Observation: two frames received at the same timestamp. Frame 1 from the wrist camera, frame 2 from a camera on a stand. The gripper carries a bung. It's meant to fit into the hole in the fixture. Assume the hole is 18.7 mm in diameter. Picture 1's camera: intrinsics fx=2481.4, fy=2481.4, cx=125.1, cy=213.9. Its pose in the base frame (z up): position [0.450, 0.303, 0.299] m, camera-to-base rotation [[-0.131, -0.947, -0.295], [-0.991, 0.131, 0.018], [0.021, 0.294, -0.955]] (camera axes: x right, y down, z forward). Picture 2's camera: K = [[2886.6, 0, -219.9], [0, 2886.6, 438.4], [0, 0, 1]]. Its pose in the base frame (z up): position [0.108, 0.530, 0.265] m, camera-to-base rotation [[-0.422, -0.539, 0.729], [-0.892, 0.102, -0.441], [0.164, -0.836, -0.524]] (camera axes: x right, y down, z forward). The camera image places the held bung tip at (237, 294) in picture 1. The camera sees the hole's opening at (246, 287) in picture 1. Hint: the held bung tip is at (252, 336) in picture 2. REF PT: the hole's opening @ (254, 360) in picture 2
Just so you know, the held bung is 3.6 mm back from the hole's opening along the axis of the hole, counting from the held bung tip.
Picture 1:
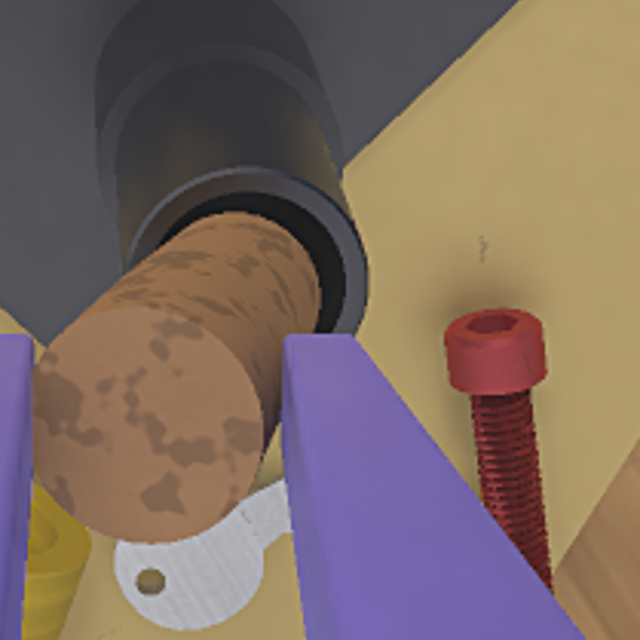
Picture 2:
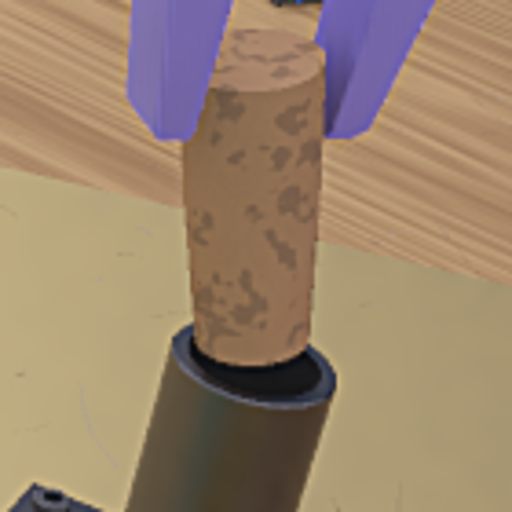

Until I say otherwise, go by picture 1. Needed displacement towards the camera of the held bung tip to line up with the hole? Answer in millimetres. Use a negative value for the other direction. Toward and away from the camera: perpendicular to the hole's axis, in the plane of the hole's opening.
-0.7
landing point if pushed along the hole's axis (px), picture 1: (234, 281)
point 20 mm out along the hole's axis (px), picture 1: (262, 361)
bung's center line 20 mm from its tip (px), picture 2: (251, 205)
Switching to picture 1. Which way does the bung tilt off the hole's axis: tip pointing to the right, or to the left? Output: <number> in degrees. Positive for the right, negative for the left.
13
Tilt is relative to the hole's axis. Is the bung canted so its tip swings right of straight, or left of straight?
Right
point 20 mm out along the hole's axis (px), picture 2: (292, 232)
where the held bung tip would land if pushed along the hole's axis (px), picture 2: (245, 358)
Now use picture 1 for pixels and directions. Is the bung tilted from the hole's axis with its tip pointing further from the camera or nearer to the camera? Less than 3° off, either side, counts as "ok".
further
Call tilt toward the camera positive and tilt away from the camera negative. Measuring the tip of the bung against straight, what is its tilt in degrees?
-7°
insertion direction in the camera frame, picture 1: [-0.02, -0.29, 0.96]
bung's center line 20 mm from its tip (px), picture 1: (195, 352)
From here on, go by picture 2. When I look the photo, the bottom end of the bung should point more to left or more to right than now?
left
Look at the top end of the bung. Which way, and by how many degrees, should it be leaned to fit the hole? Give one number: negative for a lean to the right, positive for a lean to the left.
-14°
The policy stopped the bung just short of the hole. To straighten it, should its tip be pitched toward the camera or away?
Its tip should be pitched toward the camera.
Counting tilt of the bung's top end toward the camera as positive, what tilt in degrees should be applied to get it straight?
-4°
